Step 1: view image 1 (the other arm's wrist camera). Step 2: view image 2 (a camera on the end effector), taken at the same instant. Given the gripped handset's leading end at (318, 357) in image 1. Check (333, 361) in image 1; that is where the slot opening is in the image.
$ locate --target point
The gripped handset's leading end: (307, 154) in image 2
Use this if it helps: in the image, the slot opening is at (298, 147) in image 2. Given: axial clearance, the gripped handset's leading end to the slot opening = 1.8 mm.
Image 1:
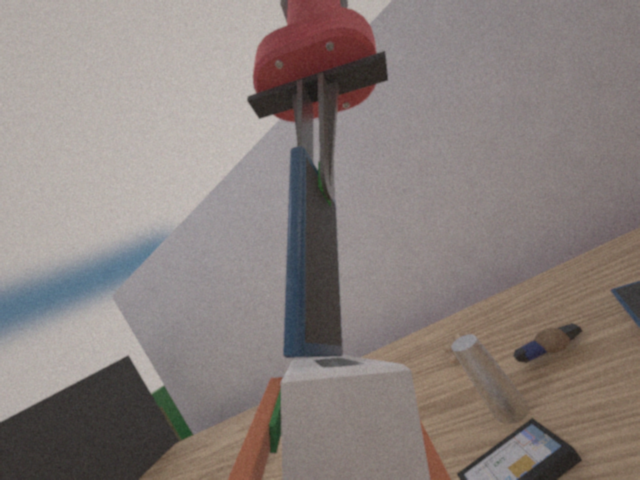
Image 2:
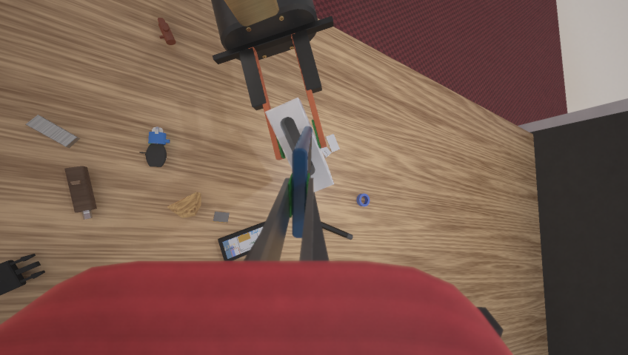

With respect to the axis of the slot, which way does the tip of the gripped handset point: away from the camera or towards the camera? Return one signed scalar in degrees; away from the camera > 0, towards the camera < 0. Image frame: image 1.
-2.0
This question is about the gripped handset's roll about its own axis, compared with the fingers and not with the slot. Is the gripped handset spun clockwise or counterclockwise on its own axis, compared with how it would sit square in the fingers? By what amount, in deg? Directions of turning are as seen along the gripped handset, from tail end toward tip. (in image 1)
2.4 deg clockwise
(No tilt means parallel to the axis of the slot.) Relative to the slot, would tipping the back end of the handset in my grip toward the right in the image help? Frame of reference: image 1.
No
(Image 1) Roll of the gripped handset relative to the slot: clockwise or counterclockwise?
clockwise
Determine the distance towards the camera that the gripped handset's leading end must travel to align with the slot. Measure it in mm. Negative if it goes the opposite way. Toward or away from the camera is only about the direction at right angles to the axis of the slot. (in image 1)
+9
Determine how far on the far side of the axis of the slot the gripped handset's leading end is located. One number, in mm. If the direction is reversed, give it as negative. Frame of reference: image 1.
+9
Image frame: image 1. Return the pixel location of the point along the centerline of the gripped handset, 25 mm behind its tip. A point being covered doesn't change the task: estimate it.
(317, 300)
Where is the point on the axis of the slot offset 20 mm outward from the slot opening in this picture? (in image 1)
(329, 311)
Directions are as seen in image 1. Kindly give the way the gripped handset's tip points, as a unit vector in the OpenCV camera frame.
[0.02, 0.92, -0.39]
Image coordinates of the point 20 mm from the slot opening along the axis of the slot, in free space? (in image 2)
(297, 151)
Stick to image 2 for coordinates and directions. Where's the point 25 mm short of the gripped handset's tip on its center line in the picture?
(305, 162)
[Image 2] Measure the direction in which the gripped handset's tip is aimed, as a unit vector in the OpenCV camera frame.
[0.00, -0.33, 0.94]
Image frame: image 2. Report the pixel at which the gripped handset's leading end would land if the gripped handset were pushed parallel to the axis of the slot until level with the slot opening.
(307, 154)
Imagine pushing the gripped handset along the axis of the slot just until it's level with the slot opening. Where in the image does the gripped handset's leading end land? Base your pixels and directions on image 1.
(318, 361)
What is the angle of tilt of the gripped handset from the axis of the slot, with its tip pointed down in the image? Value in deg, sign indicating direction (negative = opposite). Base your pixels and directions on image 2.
-2.8
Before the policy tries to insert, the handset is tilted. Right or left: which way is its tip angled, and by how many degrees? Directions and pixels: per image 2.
Right, 2.4 degrees
